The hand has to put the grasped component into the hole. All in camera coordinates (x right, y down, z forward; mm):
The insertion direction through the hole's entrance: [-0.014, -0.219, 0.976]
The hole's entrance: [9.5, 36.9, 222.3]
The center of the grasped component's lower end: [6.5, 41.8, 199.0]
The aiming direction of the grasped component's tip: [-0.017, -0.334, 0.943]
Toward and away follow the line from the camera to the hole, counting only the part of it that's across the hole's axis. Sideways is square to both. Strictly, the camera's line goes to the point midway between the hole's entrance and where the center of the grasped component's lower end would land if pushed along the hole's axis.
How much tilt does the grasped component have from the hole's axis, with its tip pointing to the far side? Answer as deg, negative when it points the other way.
-7
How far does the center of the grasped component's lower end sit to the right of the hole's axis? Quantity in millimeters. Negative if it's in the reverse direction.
-3.3
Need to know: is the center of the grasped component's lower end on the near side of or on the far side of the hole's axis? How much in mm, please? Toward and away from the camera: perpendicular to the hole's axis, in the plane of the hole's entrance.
near side, 0.7 mm
